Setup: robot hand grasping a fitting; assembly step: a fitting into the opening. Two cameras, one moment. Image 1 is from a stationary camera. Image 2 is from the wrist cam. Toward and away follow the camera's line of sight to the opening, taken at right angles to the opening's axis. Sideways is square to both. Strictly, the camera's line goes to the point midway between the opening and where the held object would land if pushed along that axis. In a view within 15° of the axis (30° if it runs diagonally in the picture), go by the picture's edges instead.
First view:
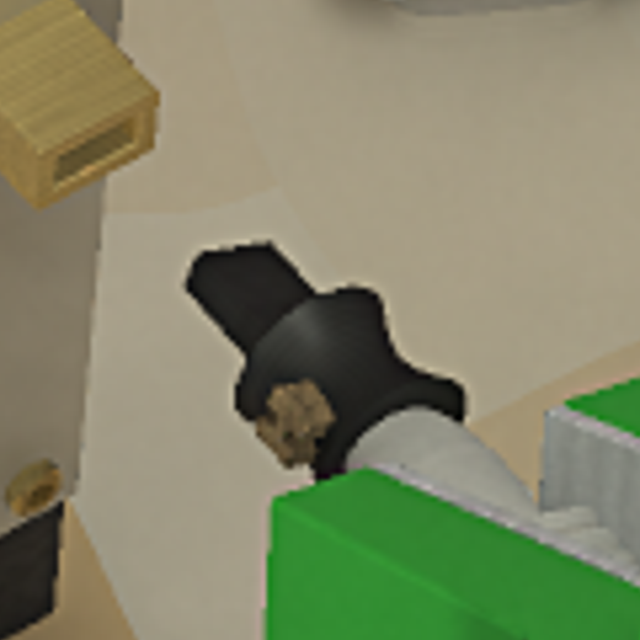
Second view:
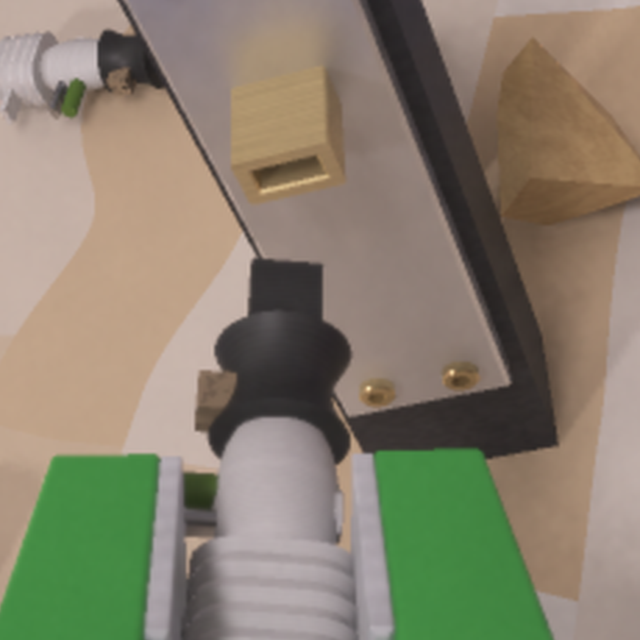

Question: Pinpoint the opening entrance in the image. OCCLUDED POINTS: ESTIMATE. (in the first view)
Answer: (97, 151)
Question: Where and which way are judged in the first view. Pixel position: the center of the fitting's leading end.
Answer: (225, 262)
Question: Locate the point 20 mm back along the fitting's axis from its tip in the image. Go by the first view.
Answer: (399, 456)
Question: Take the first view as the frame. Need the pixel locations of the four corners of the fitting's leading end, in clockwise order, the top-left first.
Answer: (196, 252), (269, 239), (253, 272), (180, 284)
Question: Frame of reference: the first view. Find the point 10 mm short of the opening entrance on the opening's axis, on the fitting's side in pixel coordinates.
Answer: (185, 245)
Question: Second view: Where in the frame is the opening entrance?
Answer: (288, 174)
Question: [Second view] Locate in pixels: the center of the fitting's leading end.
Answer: (286, 270)
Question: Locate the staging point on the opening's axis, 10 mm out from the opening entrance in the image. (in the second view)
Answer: (291, 251)
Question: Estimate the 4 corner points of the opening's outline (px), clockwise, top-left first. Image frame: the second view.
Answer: (251, 172), (317, 156), (326, 176), (261, 191)
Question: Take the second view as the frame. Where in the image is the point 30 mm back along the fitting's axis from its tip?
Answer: (274, 553)
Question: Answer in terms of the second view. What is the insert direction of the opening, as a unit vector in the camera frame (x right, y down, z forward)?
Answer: [-0.01, -0.75, 0.67]
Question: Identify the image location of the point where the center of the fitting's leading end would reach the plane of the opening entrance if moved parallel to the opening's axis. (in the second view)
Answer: (283, 159)
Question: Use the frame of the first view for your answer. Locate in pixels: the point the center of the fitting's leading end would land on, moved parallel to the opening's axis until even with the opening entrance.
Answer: (101, 129)
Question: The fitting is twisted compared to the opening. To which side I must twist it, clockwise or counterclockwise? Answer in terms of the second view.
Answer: Counterclockwise
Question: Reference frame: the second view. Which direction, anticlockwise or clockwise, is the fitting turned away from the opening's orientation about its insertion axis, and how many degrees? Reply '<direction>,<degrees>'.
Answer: clockwise,23
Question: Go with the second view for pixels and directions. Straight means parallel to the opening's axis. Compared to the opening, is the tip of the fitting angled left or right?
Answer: Right.
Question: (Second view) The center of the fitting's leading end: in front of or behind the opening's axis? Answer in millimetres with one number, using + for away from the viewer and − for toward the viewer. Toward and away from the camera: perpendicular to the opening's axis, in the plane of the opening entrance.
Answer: -2.2
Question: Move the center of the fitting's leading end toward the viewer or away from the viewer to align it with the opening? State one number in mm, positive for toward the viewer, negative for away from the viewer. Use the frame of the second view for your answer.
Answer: -2.2
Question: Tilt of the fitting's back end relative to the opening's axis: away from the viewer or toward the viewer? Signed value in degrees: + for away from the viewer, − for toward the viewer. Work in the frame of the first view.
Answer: -3
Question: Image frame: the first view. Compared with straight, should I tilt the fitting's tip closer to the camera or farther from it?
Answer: Closer to the camera.
